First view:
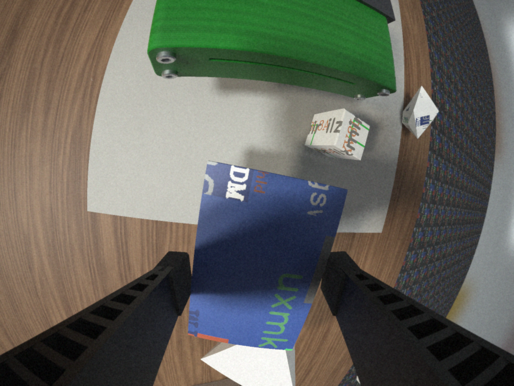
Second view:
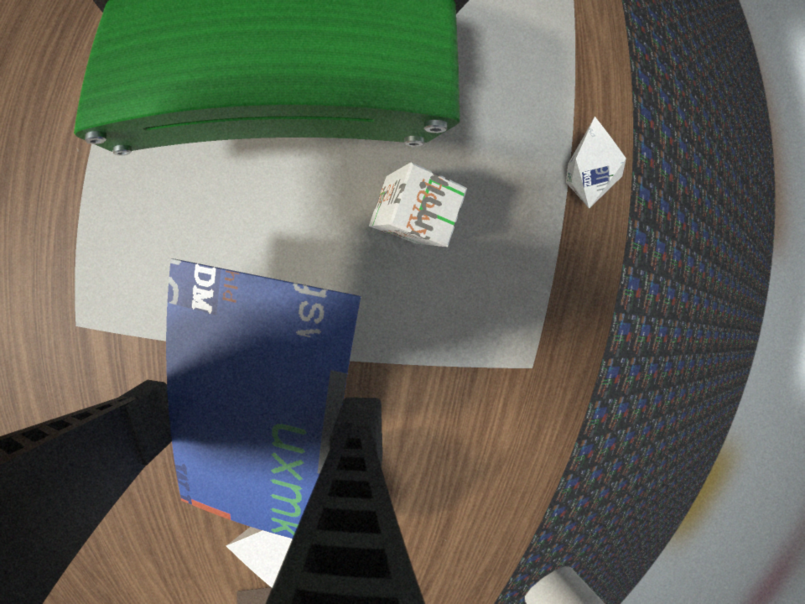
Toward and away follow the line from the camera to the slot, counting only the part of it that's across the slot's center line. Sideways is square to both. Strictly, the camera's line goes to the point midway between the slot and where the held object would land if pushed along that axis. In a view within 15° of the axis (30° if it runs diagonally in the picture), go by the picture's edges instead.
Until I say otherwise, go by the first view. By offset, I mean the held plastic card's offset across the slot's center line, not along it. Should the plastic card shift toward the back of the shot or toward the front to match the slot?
Toward the front
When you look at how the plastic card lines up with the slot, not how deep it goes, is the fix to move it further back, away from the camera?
No
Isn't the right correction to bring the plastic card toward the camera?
Yes
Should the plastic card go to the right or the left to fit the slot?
It should go to the right.
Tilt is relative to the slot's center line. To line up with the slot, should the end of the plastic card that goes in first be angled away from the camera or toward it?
toward
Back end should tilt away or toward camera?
away
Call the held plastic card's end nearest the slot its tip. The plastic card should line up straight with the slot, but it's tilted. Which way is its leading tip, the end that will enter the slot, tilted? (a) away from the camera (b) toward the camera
a
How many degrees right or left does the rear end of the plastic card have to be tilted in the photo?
10.3° right.
